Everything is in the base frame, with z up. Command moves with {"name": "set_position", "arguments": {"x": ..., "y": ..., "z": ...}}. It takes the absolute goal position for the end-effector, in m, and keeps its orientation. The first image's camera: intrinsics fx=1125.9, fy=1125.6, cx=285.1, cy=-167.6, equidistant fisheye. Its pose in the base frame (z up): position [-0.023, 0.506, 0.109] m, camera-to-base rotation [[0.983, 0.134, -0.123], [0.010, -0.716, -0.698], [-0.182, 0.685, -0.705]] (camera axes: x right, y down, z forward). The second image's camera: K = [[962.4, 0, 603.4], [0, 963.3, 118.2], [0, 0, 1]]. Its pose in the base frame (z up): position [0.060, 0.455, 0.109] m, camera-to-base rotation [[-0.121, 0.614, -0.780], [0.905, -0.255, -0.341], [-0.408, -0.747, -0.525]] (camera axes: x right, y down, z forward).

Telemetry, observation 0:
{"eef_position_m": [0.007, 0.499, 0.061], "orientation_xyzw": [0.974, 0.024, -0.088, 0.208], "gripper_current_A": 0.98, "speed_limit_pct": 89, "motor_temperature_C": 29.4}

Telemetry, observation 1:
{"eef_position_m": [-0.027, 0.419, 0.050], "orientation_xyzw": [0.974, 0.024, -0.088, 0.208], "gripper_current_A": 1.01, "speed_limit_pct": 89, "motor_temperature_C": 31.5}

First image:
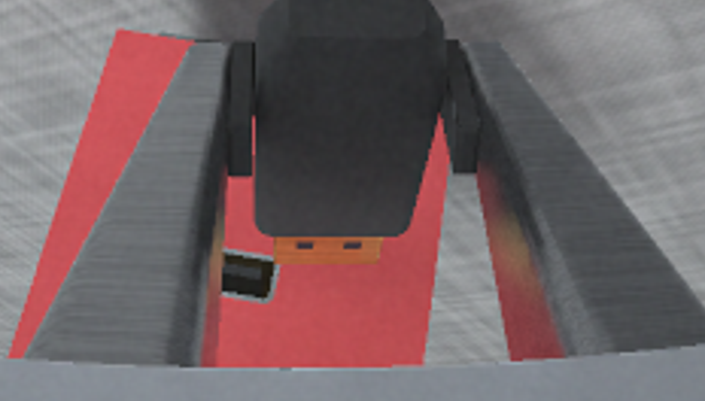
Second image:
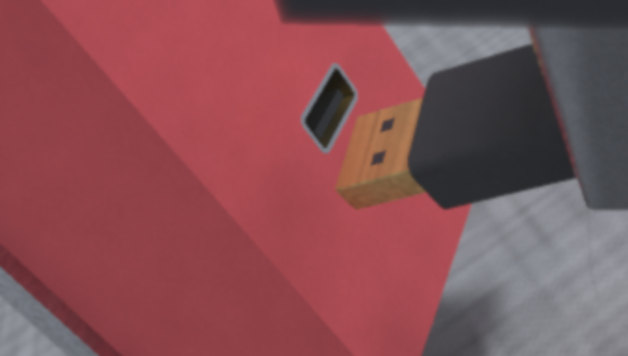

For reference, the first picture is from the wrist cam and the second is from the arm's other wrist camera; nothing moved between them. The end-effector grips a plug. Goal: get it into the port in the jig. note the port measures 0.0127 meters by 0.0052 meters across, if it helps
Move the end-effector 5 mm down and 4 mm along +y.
{"name": "set_position", "arguments": {"x": -0.027, "y": 0.423, "z": 0.045}}
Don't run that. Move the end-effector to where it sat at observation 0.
{"name": "set_position", "arguments": {"x": 0.007, "y": 0.499, "z": 0.061}}
